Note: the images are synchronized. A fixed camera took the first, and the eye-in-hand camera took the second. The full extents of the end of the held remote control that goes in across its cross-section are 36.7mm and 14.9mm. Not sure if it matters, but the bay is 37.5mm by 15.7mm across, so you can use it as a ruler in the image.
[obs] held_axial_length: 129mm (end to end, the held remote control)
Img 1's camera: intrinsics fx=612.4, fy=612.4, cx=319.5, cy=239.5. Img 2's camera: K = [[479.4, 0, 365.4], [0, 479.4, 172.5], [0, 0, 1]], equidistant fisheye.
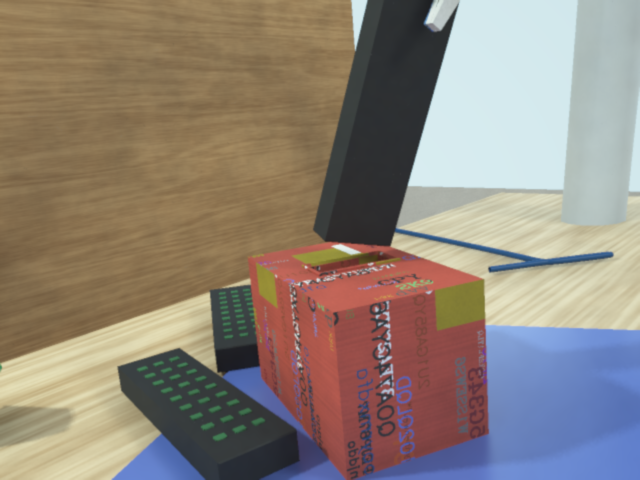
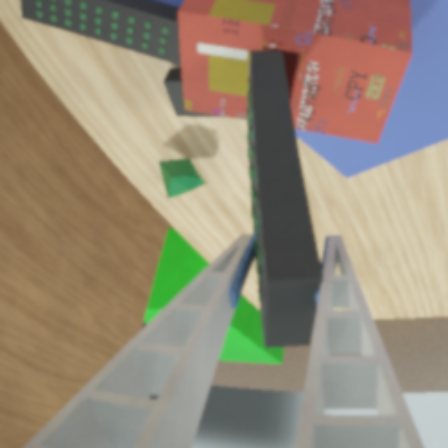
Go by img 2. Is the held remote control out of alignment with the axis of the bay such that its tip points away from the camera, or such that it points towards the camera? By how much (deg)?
Away, 16°

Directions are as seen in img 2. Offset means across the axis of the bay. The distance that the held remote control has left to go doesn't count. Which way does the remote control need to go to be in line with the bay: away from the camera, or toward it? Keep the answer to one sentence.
It needs to go away from the camera.

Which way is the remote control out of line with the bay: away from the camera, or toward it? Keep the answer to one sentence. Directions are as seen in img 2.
It is out of line toward the camera.

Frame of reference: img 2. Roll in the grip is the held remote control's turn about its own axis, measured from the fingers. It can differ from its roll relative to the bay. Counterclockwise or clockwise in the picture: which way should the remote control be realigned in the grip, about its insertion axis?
counterclockwise

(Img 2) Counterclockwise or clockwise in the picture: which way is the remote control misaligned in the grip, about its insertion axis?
clockwise

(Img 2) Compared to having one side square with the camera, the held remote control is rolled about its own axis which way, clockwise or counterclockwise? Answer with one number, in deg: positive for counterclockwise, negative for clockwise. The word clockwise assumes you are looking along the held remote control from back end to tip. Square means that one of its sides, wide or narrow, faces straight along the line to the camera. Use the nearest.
-8

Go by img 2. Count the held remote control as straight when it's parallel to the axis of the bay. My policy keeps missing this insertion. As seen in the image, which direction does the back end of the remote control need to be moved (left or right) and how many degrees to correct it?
Left, 11 degrees

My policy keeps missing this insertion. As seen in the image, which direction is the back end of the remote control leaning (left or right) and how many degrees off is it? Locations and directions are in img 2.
Right, 11 degrees
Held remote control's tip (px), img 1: (351, 239)
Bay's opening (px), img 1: (350, 261)
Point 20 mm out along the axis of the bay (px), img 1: (347, 220)
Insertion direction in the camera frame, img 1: [0.08, 0.97, 0.21]
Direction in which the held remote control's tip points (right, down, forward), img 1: [-0.22, 0.93, 0.31]
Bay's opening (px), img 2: (278, 79)
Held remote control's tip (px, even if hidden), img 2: (263, 83)
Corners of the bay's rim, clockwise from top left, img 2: (266, 49), (298, 54), (290, 107), (261, 102)
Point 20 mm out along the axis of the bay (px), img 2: (271, 108)
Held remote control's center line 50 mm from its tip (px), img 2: (269, 147)
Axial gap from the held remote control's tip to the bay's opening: 9 mm
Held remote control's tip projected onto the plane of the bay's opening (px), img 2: (266, 71)
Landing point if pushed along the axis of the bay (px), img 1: (353, 257)

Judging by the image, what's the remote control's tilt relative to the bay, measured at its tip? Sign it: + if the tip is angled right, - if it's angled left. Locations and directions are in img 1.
-18°

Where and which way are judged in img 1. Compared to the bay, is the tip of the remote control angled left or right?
Left.

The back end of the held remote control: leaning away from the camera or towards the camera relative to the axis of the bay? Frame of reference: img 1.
Towards

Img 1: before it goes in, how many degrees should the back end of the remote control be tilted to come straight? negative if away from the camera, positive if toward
-6°
